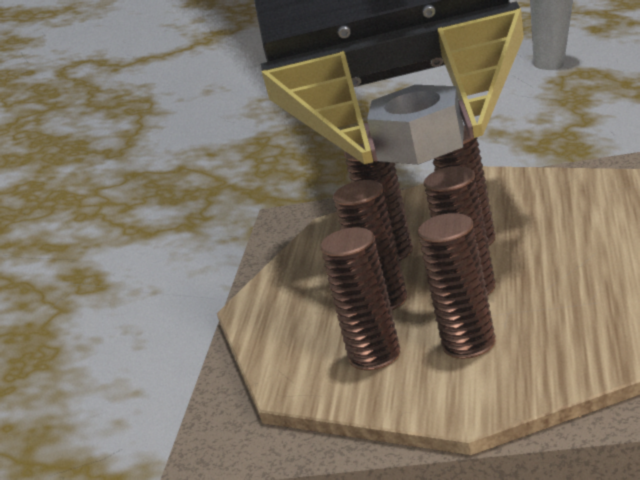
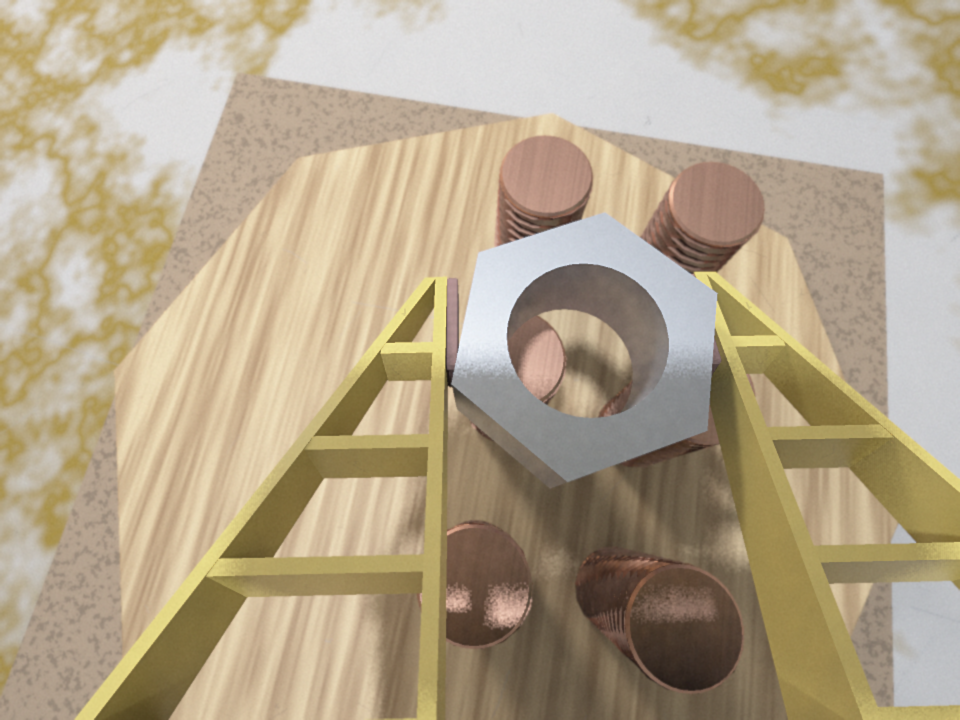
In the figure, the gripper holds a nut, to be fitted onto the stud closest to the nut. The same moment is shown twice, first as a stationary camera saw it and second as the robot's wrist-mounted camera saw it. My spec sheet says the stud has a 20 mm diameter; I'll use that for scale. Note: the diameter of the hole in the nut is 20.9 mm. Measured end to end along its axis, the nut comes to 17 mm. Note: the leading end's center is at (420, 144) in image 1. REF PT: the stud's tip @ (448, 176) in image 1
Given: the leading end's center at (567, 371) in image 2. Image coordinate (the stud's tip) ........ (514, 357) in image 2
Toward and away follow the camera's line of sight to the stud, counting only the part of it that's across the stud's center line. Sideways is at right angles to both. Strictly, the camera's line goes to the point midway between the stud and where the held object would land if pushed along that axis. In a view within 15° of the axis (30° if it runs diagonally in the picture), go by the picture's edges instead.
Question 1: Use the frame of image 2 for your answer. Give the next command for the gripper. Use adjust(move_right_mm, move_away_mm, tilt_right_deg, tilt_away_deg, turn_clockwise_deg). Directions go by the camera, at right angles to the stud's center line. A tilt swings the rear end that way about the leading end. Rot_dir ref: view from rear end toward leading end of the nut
adjust(-9.2, 2.7, 0, 0, 0)
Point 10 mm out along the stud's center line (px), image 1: (444, 152)
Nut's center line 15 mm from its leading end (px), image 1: (413, 107)
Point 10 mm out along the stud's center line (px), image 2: (518, 340)
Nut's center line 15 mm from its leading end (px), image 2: (584, 342)
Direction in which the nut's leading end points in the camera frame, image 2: [0.00, 0.27, 0.96]
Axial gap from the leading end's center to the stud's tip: 12.7 mm
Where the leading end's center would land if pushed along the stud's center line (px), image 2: (556, 388)
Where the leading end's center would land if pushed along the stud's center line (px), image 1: (427, 175)
